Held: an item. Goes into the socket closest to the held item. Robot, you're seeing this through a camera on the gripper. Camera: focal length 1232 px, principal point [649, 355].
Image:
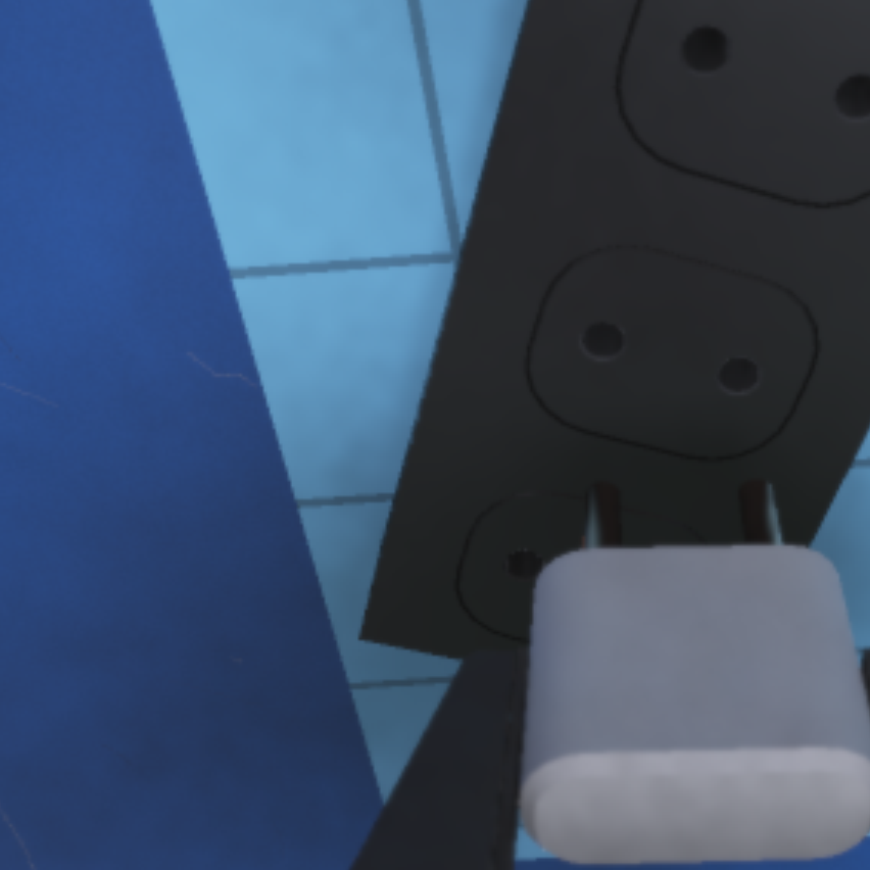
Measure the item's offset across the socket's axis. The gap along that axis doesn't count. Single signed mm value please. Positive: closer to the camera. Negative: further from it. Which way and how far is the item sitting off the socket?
-9
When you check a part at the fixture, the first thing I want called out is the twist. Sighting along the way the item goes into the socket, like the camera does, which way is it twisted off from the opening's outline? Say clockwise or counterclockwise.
counterclockwise
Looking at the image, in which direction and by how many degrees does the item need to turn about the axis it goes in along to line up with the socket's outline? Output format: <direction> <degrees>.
clockwise 18
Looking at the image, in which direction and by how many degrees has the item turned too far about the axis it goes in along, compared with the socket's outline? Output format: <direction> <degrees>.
counterclockwise 18
